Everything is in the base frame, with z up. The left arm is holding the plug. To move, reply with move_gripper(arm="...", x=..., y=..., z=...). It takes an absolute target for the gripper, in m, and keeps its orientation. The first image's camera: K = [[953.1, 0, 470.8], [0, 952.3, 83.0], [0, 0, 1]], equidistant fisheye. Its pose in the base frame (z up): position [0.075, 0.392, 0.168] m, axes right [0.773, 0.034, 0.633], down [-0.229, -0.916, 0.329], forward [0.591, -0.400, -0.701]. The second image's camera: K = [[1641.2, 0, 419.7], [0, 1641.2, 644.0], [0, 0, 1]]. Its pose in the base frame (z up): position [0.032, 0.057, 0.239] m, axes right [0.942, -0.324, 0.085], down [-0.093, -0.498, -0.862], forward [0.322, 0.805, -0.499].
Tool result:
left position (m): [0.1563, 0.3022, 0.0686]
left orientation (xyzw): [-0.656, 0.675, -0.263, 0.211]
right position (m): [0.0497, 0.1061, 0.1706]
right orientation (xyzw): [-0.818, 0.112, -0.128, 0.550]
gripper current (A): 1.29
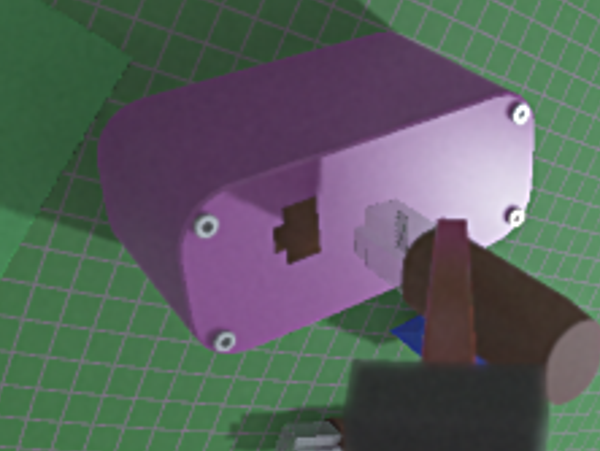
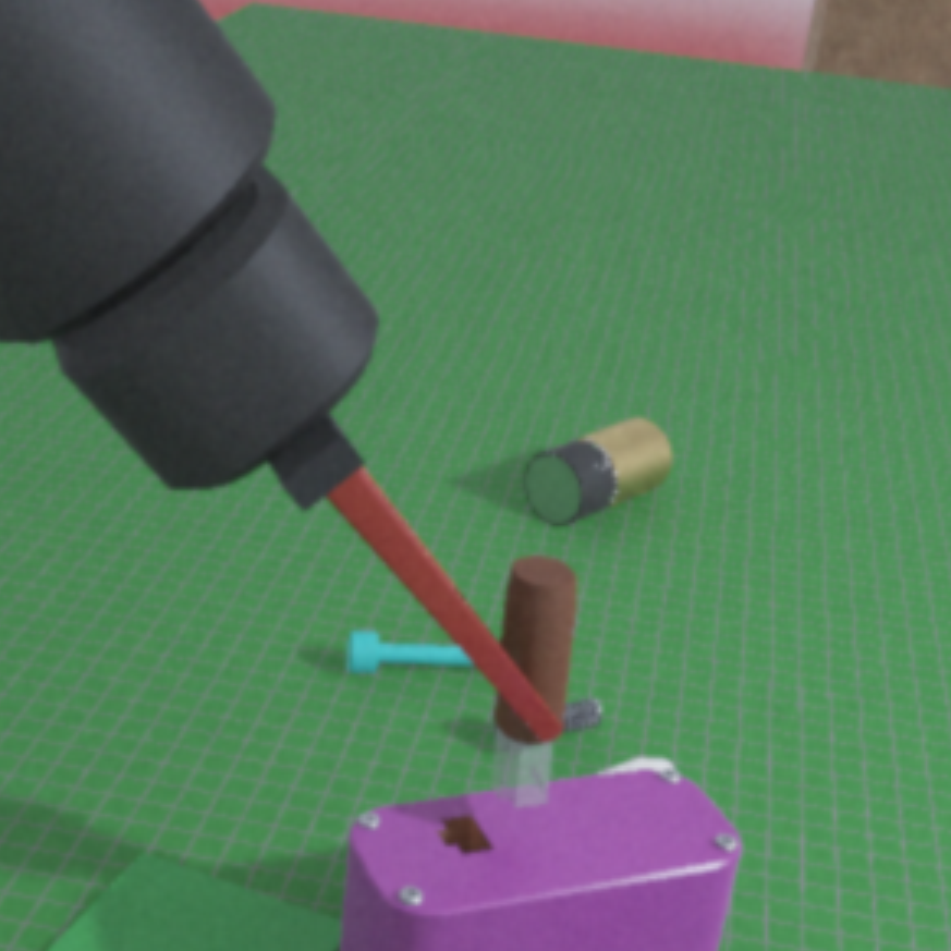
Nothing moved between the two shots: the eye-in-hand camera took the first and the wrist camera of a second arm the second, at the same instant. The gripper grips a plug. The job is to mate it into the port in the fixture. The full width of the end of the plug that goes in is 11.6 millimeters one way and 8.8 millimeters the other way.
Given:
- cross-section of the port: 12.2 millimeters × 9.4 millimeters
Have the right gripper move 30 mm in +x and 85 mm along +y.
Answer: move_gripper(arm="right", x=0.0797, y=0.1911, z=0.1706)
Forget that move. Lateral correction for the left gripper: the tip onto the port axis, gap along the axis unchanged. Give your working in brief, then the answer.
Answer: Now at [0.1563, 0.3022, 0.0686]
Move by [-0.0108, -0.0004, 0.0000]
x: 0.1563 - 0.0108 = 0.1455
y: 0.3022 - 0.0004 = 0.3018
z: 0.0686 + 0.0000 = 0.0686
Answer: move_gripper(arm="left", x=0.1455, y=0.3018, z=0.0686)
